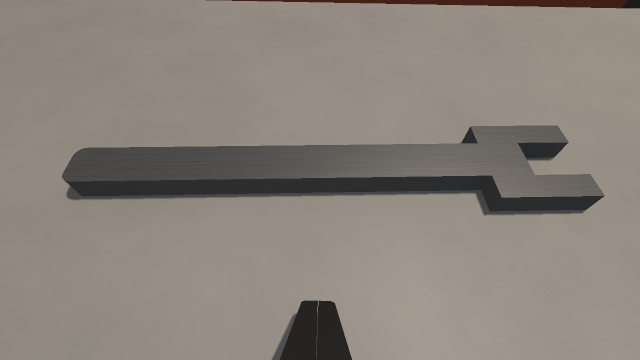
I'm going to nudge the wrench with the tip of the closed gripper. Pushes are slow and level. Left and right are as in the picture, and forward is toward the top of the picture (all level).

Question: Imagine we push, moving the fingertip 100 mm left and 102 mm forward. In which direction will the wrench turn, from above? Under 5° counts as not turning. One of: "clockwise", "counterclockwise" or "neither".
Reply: clockwise
